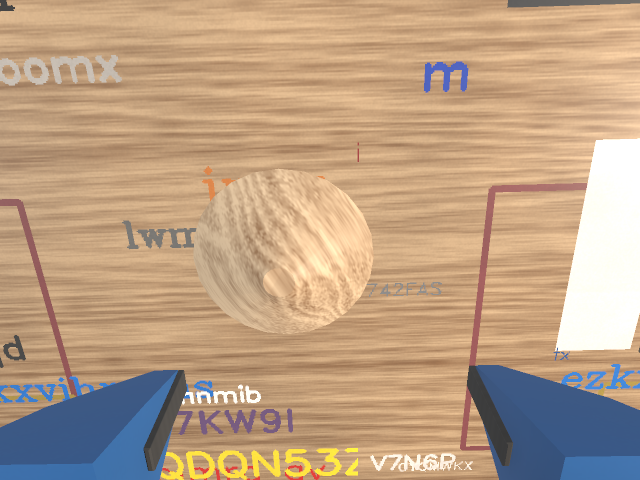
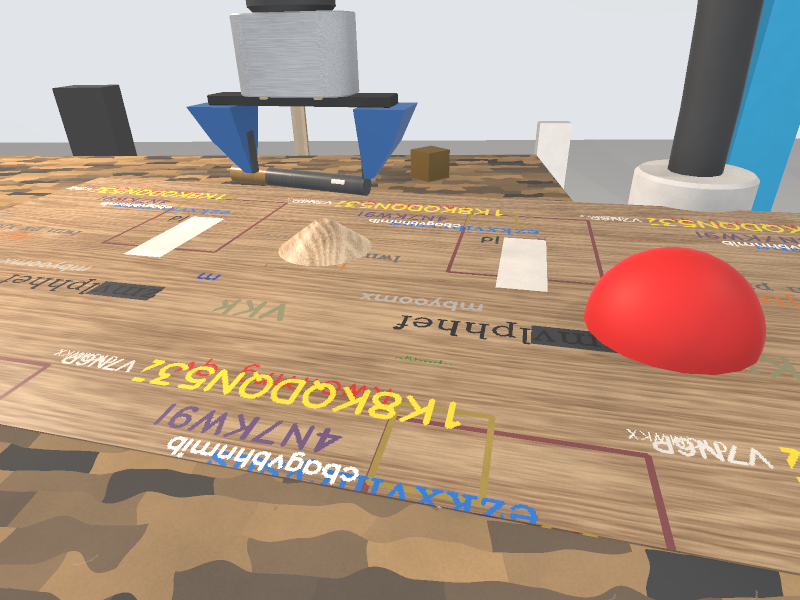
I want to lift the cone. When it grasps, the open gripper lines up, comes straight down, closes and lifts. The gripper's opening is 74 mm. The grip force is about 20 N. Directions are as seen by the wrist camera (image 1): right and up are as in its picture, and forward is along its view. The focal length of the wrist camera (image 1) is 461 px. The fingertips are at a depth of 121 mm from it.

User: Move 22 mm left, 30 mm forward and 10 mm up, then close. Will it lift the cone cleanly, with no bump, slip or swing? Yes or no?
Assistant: No
